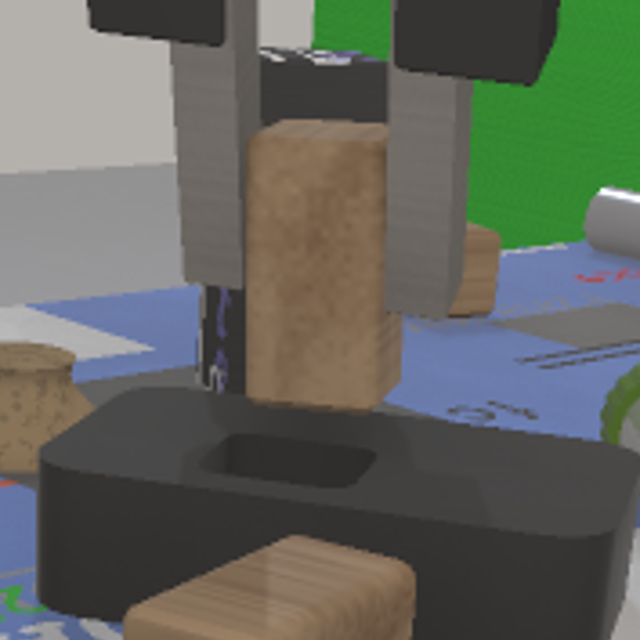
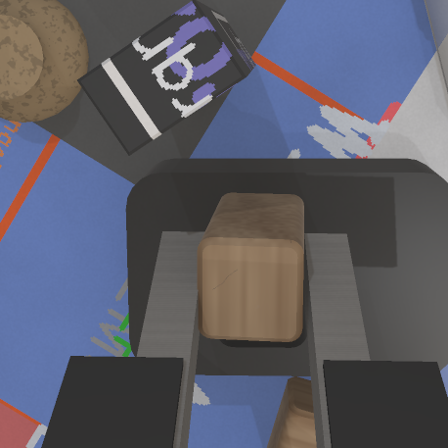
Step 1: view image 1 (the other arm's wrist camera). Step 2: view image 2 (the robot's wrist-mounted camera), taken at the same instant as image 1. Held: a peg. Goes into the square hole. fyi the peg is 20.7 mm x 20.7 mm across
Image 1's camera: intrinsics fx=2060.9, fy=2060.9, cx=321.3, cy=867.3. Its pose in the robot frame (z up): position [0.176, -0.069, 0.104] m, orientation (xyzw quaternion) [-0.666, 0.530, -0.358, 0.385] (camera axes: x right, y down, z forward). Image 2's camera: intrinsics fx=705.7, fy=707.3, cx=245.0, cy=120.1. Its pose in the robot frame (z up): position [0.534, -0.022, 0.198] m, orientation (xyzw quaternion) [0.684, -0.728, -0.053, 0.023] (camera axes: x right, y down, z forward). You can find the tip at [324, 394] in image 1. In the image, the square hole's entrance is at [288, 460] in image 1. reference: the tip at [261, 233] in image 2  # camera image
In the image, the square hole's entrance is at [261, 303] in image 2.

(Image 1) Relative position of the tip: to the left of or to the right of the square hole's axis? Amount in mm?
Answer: Right, 4.7 mm
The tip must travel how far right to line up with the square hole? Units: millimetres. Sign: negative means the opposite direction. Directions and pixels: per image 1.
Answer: -4.7
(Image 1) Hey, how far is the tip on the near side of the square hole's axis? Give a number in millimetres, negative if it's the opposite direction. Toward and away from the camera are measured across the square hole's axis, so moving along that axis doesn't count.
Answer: -19.4
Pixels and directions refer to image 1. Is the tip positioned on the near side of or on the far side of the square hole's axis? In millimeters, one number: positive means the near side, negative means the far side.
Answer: -19.4
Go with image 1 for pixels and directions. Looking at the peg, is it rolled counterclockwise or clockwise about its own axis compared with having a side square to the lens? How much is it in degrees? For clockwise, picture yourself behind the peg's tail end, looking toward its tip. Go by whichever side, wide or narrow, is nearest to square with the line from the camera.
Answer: Clockwise, 14 degrees
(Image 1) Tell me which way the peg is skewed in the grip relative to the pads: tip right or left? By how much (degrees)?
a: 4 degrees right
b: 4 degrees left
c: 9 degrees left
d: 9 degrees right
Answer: a
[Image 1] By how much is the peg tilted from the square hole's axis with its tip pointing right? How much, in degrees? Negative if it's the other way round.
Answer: 3
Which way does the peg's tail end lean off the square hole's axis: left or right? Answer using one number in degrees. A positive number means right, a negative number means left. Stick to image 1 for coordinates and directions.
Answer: -3
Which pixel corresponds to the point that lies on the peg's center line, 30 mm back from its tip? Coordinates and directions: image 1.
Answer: [328, 192]
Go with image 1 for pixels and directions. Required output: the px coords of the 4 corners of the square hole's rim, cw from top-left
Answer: [188, 469], [233, 430], [384, 450], [348, 491]
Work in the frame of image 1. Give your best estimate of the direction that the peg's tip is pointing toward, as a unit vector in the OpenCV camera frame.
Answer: [-0.02, 0.89, 0.46]
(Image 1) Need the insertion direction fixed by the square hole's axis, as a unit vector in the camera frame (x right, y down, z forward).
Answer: [-0.07, 0.89, 0.45]
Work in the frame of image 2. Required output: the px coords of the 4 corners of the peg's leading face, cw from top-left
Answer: [224, 196], [299, 198], [298, 270], [224, 267]
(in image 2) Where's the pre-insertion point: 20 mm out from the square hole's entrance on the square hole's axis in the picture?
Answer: [260, 335]
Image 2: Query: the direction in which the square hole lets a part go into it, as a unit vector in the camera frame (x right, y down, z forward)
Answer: [0.04, -0.11, 0.99]
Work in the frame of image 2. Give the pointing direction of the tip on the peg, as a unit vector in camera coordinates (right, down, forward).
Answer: [0.08, -0.14, 0.99]
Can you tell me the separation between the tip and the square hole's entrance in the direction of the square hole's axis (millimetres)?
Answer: 5.3 mm
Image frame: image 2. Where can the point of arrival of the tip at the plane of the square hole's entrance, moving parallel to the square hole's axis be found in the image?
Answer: [261, 227]
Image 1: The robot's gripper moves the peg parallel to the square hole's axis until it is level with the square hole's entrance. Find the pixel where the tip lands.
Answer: [321, 428]
